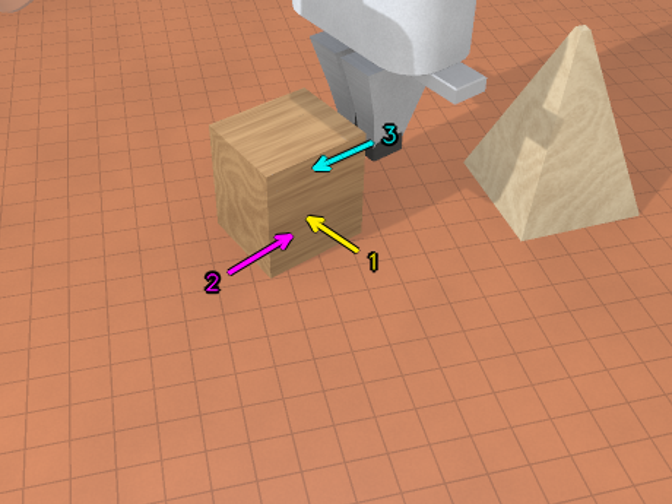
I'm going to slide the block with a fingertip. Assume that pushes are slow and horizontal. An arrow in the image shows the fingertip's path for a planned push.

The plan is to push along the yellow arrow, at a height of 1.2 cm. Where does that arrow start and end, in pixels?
From (356, 250) to (309, 218)

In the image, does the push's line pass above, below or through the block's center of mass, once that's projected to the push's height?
Through it

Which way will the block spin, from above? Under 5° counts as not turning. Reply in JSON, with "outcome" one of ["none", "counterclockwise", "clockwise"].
{"outcome": "none"}
